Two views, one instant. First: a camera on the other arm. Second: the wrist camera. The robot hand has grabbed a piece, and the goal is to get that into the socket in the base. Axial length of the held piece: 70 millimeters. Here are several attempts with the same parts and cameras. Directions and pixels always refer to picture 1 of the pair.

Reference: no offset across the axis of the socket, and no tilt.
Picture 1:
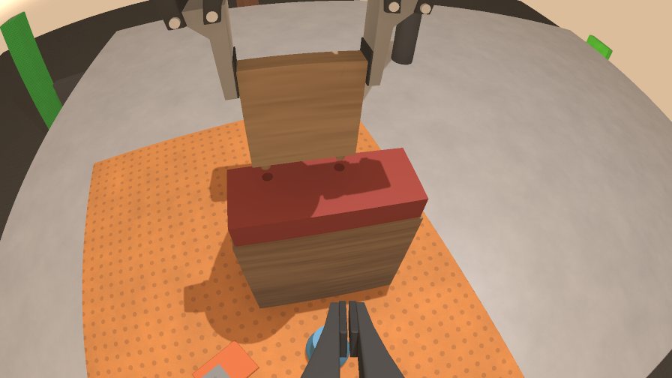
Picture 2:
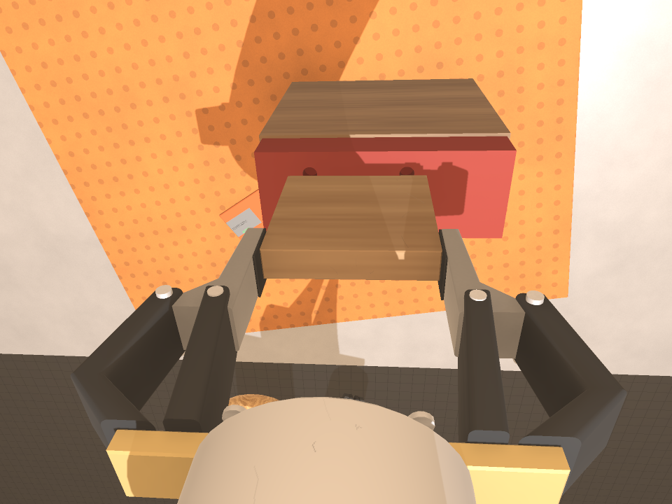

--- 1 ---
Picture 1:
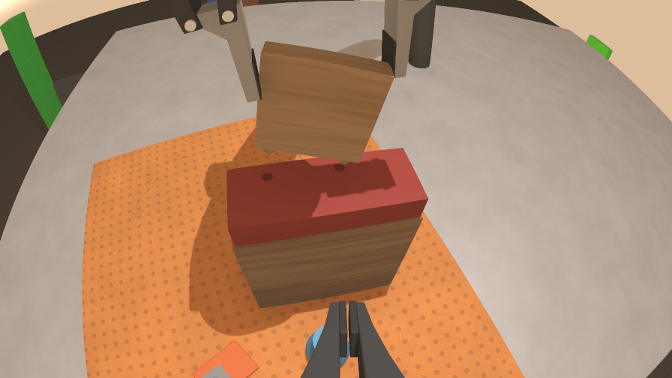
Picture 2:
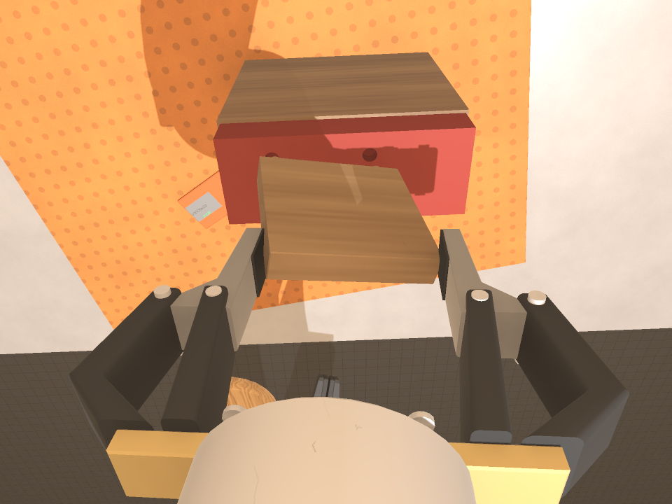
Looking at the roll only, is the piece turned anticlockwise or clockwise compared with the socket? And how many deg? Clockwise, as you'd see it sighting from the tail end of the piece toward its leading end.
clockwise, 13 deg

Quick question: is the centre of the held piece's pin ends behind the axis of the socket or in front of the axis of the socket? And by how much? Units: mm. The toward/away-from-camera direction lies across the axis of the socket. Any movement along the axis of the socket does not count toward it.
behind, 1.4 mm

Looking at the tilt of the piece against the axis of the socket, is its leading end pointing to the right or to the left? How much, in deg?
left, 9 deg
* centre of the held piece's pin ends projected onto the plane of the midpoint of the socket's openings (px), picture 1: [306, 170]
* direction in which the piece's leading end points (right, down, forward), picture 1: [-0.21, 0.58, 0.79]

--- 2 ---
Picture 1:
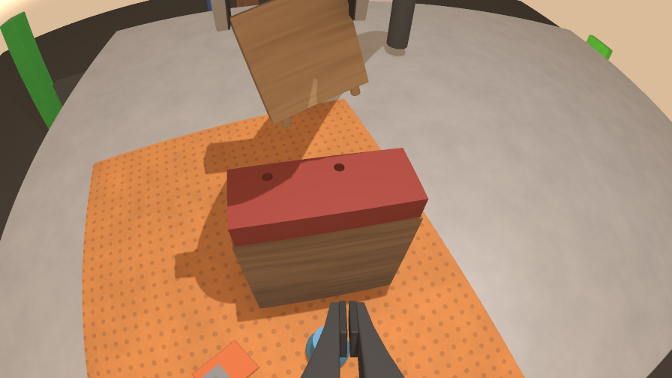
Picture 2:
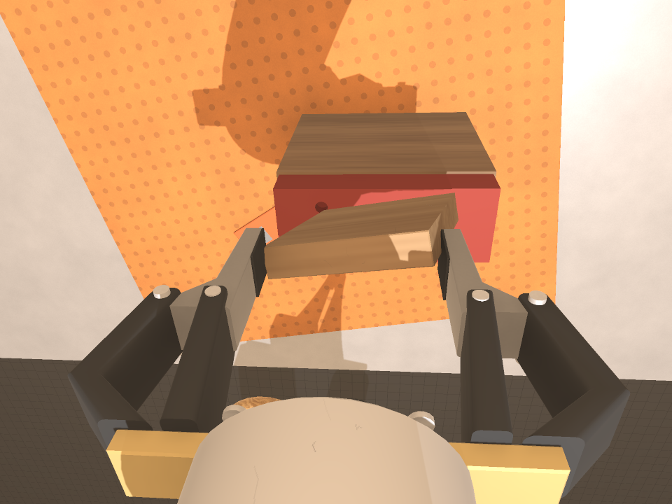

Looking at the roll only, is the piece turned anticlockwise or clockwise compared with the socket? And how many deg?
anticlockwise, 13 deg

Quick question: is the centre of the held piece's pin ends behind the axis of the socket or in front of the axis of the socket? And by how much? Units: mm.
behind, 18.3 mm

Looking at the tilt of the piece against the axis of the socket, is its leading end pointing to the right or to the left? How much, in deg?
right, 18 deg
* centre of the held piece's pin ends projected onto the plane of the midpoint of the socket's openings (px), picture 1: [321, 151]
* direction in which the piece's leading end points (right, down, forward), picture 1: [0.26, 0.73, 0.63]
